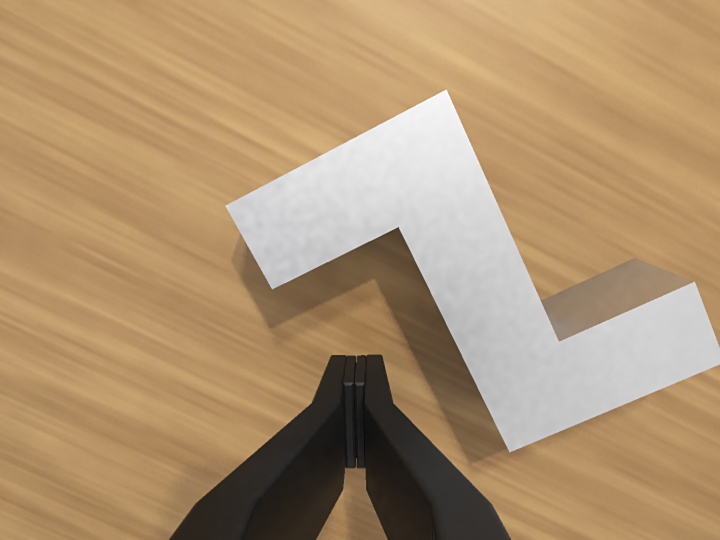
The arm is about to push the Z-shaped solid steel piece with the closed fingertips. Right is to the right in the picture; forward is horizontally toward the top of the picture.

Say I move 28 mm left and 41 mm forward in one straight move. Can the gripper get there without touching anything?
No
